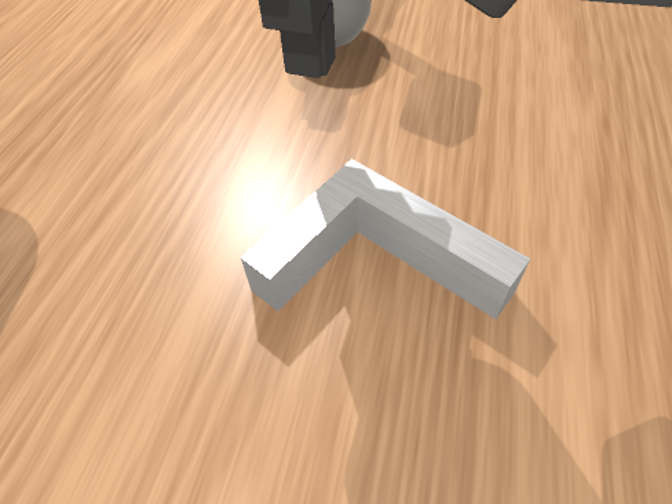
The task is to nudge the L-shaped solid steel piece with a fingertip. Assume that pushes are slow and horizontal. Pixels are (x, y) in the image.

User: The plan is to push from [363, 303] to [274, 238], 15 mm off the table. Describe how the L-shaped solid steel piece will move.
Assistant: It slides, and turns clockwise by about 25° (seen from above).

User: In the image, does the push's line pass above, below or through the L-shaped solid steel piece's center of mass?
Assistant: Below it

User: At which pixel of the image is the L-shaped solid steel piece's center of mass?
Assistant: [376, 238]

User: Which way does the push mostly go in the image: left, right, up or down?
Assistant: left
